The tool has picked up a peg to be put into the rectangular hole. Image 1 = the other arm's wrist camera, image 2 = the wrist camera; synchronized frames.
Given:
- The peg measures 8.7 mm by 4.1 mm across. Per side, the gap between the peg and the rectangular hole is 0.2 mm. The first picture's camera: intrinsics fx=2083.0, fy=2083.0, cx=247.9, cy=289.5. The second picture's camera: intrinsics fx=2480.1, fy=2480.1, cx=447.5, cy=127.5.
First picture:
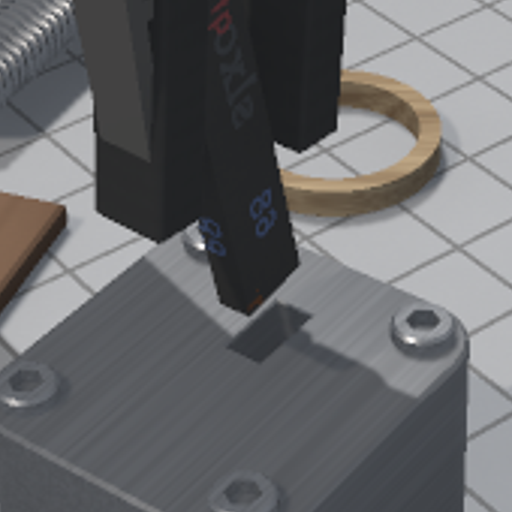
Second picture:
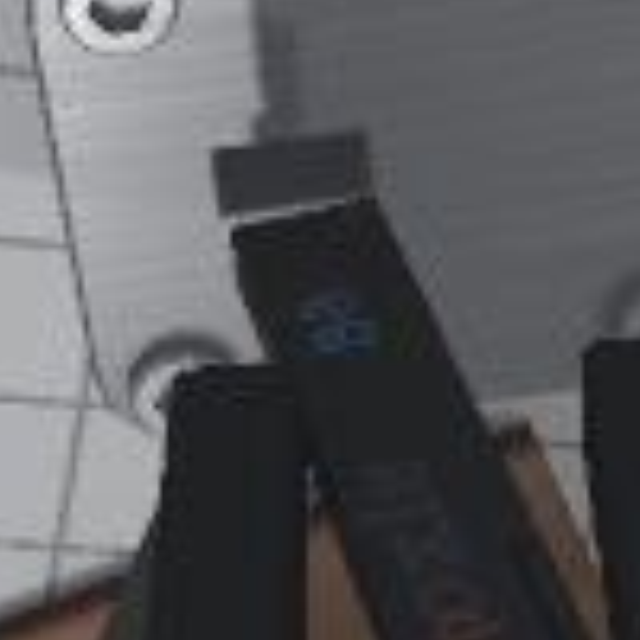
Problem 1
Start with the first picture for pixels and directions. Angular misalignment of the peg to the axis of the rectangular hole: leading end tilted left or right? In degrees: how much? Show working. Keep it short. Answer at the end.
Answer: Leading end at [260, 284]
20 mm back along its center line: [225, 141]
If it were straight, that would be at [252, 127]
The difference has a component of 27.2 px left
At about 10.17 px/mm, that's 27.2 / 10.17 = 2.7 mm
Its tail end leans asin(2.7 / 20) = 8° that way, so its leading end points right
Answer: right, 8°
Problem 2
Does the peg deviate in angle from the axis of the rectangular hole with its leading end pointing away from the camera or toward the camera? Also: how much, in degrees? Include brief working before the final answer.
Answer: If it were straight, the peg would be seen about 51° from end-on
It's seen about 46° from end-on
Its tail end leans 51 - 46 = 5° toward the camera, so its leading end points away from the camera
Answer: away, 5°
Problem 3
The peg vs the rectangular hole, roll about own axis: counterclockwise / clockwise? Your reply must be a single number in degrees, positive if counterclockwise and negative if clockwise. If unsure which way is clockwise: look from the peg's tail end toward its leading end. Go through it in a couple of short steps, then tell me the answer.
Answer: Across its leading end, its midline runs from [234, 310] to [285, 258]
Matched to the rectangular hole, that would run from [235, 311] to [284, 258]
So it's rolled about 1° clockwise
Answer: -1
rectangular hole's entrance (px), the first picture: [268, 330]
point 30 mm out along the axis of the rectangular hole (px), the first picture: [257, 95]
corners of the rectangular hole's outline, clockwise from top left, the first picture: [225, 345], [277, 299], [311, 315], [260, 362]
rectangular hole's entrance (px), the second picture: [293, 173]
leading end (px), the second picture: [305, 239]
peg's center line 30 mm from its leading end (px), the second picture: [457, 586]
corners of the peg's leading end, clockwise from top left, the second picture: [229, 226], [375, 196], [379, 252], [235, 283]
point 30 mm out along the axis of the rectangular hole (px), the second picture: [344, 492]
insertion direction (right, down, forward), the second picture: [-0.14, -0.52, 0.85]
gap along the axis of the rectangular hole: 6.1 mm
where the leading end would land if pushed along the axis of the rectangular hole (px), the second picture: [296, 184]
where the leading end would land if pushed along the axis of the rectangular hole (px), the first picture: [262, 328]
